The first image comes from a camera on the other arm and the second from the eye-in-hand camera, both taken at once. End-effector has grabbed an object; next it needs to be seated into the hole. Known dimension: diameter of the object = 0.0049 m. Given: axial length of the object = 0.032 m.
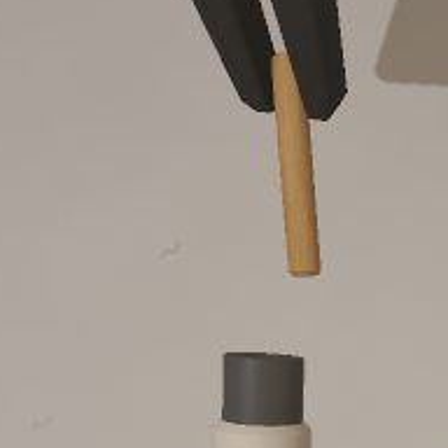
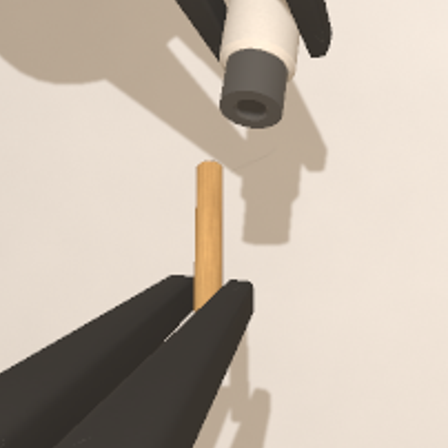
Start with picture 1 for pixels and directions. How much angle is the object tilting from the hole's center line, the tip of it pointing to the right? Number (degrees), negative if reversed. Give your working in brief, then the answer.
Tip at (305, 275)
30 mm back along its center line: (288, 71)
If it were straight, that would be at (312, 70)
The difference has a component of 23.2 px to the left
At about 7.06 px/mm, that's 23.2 / 7.06 = 3.3 mm
Its rear end leans asin(3.3 / 30) = 6° that way, so its tip points to the right
=> 6
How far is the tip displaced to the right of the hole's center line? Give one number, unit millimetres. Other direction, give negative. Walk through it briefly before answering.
Tip at (305, 275), hole at (264, 356)
Gap along the axis ≈ 13.0 mm
Pushed straight in, it lands at (302, 359)
Its miss has a component of 37.9 px to the right
Scale that way ≈ 6.68 px/mm
Offset = 37.9 / 6.68 = 5.7 mm
=> 5.7
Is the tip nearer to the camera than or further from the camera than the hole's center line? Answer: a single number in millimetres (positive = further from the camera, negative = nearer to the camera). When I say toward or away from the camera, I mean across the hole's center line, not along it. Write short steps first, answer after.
Picture 1: tip at (305, 275), hole at (264, 356)
Picture 2: tip at (209, 165), hole at (251, 110)
Let g be the gap along the axis, d the offset away from picture 1's camera, and s the offset to the right in picture 1
s ≈ 5.7 mm
In picture 1 it looks 12.6 mm out along the axis: 1.0 g + 0.09 d = 12.6
In picture 2 it looks -6.0 mm across the axis (right is positive): 0.73 d - 0.69 s = -6.0
Solving: g = 12.9 mm, d = -2.8 mm
=> -2.8
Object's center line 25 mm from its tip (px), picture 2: (208, 283)
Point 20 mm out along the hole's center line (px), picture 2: (238, 197)
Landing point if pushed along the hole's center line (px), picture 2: (219, 110)
